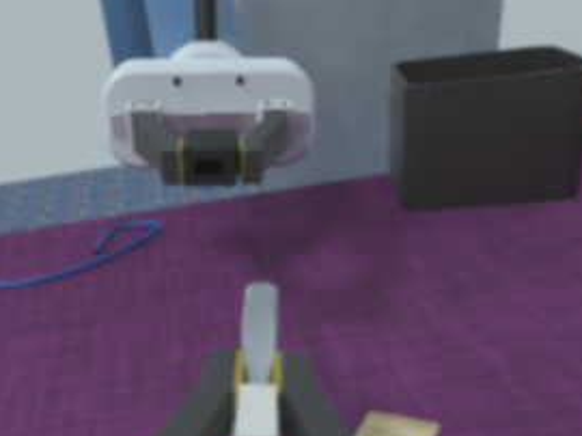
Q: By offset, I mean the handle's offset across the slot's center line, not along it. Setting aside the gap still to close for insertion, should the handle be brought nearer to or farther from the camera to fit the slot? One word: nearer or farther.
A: nearer

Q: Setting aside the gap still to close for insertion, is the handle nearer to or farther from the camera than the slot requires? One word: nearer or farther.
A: farther

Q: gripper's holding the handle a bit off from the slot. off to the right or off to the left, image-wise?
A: to the right
